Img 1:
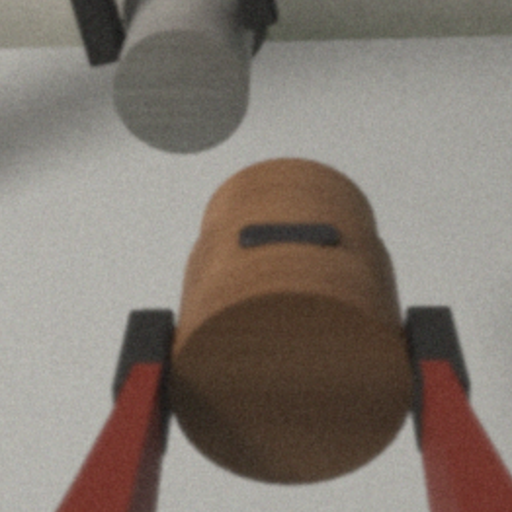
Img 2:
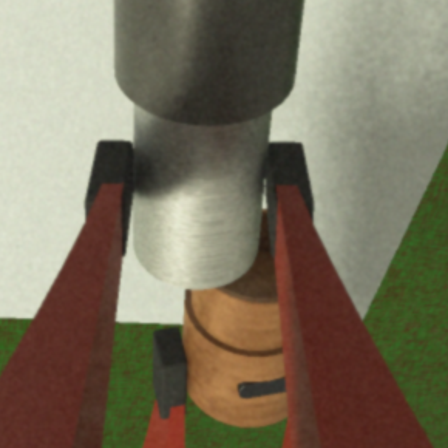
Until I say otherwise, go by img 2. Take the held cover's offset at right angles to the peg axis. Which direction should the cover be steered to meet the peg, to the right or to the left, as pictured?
It should be steered to the left.

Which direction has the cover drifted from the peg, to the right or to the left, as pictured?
It has drifted to the right.

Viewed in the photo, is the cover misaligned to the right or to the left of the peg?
Right

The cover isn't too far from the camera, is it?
Yes, it is.
